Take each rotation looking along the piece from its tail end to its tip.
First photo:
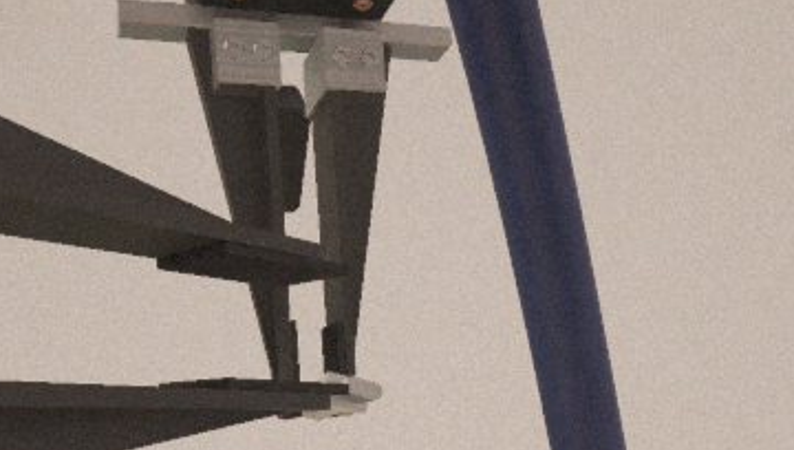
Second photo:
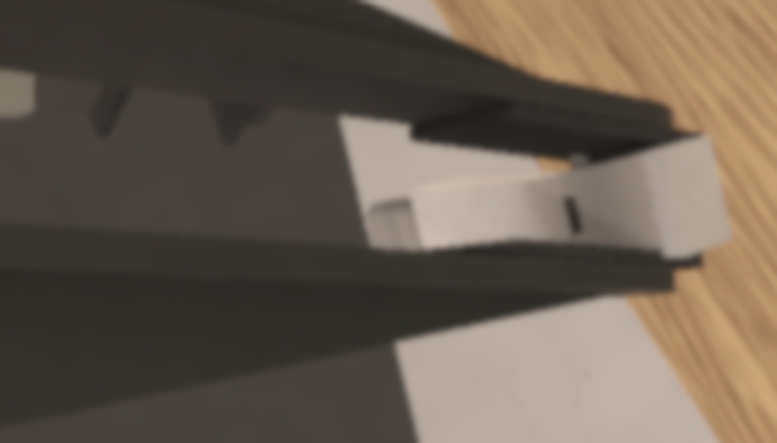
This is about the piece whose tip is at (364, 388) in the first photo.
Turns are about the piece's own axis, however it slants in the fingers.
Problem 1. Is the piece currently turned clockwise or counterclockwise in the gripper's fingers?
Counterclockwise
